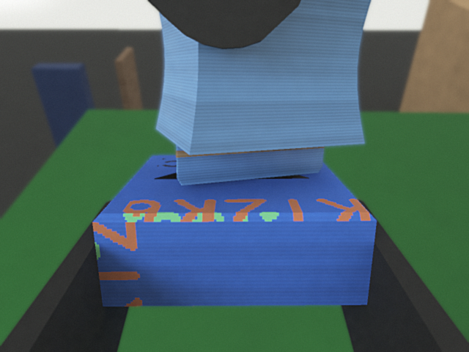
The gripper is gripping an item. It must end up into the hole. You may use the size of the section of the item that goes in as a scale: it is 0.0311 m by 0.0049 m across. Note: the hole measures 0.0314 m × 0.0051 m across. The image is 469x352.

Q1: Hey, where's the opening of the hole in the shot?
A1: (231, 175)

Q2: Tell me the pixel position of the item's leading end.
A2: (250, 175)

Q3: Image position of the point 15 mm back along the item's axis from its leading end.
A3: (252, 99)

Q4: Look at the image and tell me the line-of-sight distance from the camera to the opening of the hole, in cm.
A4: 7.9 cm

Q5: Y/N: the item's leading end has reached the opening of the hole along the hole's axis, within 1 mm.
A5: Yes

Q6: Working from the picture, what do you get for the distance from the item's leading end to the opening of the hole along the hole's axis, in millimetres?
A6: 0.5 mm

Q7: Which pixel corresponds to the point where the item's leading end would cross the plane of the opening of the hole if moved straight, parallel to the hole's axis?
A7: (250, 178)

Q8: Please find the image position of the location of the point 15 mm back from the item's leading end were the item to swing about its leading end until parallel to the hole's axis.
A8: (251, 99)

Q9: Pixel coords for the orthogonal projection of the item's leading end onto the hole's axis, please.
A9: (231, 173)

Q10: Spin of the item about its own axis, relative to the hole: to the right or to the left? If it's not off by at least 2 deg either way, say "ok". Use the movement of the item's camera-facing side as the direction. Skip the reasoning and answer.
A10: Right

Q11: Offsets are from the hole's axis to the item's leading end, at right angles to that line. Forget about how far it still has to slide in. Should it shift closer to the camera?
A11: No

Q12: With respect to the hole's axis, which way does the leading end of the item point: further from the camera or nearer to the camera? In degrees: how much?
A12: Nearer, 1 deg
